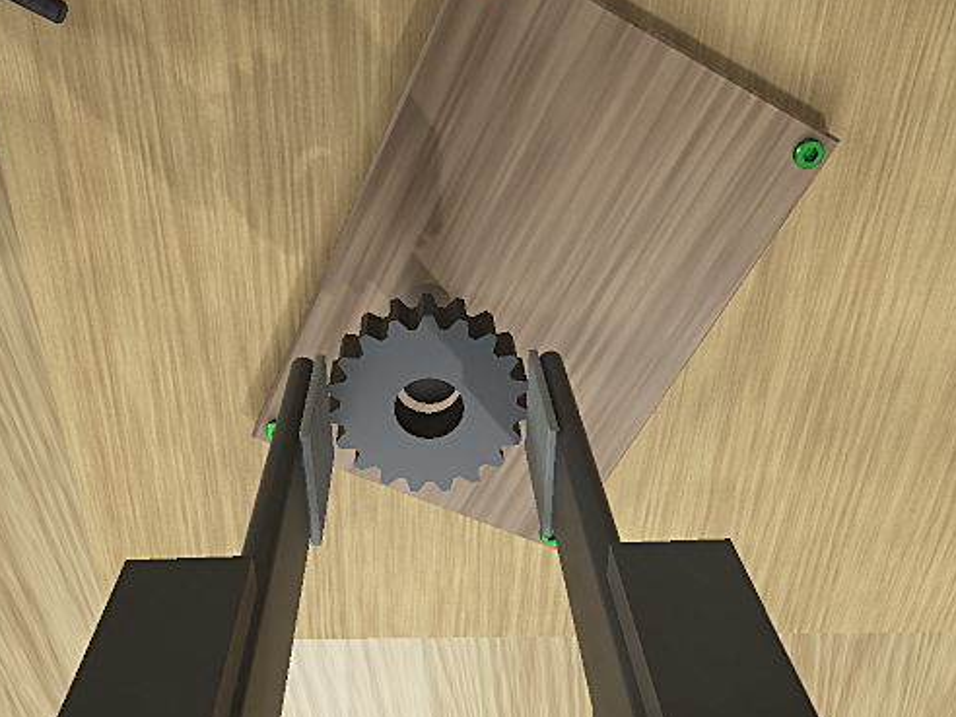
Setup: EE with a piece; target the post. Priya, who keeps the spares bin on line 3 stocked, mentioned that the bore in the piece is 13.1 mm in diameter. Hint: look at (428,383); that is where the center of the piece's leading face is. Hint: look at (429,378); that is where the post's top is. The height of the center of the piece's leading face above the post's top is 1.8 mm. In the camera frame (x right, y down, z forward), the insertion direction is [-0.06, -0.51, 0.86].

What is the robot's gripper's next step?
It's lined up and straight, so guide it straight on.
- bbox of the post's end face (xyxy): [400, 352, 459, 403]
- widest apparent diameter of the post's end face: 58 px
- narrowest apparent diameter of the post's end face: 51 px
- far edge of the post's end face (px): (430,403)
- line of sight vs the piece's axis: 28°
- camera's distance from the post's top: 17.3 cm
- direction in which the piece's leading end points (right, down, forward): [-0.06, -0.51, 0.86]
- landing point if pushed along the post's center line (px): (428,379)
